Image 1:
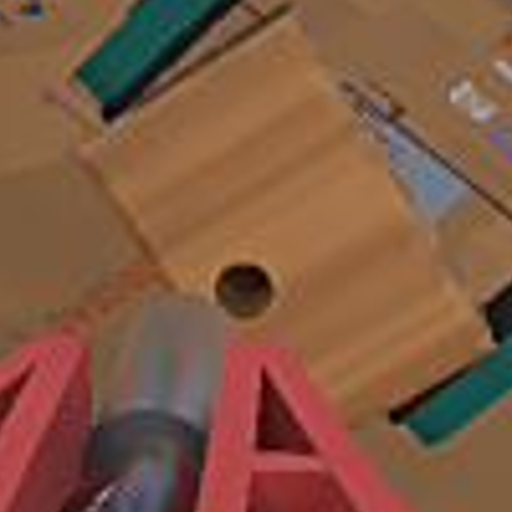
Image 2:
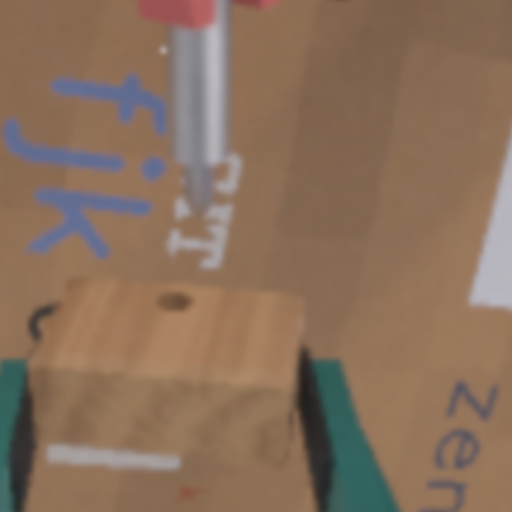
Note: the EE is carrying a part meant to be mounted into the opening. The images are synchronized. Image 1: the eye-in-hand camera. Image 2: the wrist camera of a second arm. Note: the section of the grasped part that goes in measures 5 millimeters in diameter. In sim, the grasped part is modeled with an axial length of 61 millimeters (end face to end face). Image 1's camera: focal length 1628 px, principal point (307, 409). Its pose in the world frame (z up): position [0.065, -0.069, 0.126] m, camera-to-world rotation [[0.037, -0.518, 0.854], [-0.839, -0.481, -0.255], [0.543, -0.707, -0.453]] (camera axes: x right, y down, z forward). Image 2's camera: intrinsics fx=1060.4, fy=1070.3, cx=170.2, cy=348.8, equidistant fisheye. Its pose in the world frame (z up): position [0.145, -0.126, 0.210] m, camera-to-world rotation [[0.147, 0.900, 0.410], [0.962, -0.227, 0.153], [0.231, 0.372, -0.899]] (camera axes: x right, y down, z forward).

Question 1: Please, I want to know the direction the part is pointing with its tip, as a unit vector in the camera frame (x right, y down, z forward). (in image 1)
[0.00, -0.33, 0.94]
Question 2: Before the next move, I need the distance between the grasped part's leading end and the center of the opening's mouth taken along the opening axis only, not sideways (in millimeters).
14.2
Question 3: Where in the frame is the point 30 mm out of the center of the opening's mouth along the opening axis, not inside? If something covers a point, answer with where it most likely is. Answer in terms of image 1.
(228, 388)
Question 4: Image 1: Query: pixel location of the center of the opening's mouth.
(243, 291)
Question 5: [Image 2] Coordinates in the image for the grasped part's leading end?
(199, 214)
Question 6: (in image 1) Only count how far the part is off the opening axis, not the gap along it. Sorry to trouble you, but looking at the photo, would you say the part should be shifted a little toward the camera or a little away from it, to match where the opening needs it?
away
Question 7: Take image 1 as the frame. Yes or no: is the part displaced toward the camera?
Yes
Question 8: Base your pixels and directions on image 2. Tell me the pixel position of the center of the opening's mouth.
(174, 301)
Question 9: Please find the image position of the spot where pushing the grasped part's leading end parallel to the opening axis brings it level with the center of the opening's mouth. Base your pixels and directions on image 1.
(202, 273)
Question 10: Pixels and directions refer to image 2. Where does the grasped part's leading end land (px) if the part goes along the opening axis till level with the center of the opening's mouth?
(199, 295)
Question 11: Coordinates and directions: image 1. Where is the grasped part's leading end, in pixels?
(192, 313)
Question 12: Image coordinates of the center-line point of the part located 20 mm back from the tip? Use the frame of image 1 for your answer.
(173, 383)
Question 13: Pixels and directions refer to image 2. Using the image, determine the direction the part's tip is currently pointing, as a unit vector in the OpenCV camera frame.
[0.02, 0.83, 0.56]
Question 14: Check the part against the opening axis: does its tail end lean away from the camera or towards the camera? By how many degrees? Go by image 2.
0.0°
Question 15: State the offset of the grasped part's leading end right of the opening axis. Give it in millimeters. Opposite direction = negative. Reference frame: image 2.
4.0
